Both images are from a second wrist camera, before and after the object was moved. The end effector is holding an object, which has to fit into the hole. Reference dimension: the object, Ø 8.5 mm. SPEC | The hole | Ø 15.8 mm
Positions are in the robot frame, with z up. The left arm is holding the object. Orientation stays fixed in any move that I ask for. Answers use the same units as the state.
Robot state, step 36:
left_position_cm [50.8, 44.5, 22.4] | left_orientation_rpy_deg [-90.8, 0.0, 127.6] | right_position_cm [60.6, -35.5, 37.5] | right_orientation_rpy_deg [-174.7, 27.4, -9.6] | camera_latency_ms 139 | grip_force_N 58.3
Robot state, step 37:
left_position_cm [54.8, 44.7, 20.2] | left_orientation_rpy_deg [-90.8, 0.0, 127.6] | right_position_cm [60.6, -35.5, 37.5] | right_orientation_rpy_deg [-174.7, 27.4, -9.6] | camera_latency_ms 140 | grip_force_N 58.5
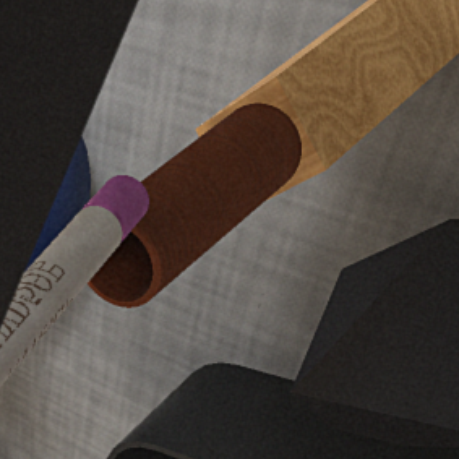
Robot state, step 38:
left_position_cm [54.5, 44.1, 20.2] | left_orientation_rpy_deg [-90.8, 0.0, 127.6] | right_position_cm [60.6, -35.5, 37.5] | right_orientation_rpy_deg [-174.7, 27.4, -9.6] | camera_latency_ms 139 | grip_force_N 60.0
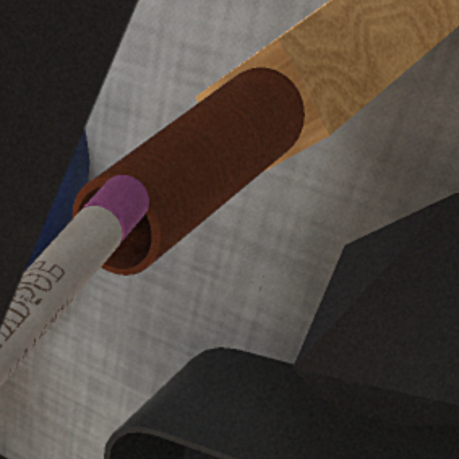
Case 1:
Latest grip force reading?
60.0 N
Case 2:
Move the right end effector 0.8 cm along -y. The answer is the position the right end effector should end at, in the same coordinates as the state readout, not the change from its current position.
[60.6, -36.3, 37.5]
